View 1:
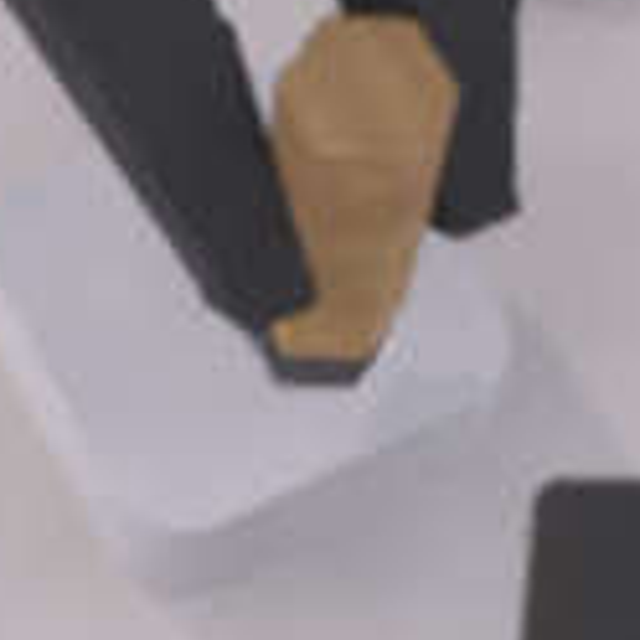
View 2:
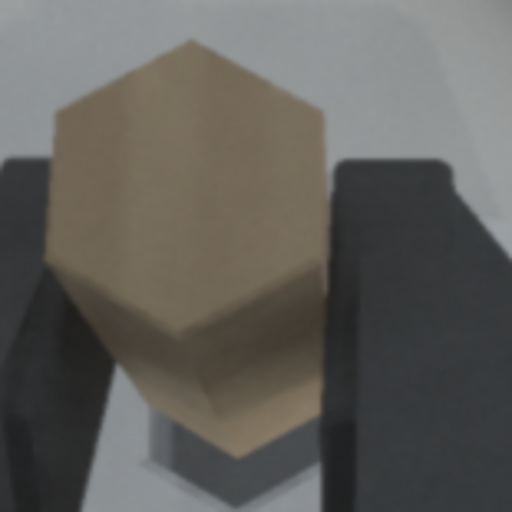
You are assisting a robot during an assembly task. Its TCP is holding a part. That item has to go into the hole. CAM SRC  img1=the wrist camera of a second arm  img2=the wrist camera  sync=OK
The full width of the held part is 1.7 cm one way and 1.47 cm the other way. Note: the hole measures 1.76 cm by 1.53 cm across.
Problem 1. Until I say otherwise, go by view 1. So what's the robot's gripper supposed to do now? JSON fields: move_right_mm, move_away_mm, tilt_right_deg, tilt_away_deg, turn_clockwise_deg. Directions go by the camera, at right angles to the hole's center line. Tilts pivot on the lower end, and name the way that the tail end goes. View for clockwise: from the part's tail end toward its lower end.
{"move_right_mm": -0.5, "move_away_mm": 2.5, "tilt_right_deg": 0, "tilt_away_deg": 0, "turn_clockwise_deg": -1}
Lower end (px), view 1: (328, 297)
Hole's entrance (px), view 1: (318, 321)
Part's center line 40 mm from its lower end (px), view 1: (364, 98)
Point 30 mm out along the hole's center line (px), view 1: (343, 186)
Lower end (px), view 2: (241, 352)
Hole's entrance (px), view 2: (236, 405)
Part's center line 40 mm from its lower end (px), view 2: (189, 197)
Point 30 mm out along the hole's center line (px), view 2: (203, 325)
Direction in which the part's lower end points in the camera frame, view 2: [0.04, 0.26, 0.97]
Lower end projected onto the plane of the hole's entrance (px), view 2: (250, 379)
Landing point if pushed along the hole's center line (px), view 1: (319, 341)

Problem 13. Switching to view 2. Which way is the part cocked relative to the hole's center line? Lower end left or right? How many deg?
0.0 deg

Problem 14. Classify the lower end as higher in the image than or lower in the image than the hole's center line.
Higher

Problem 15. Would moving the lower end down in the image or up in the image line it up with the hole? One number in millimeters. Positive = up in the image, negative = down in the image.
-2
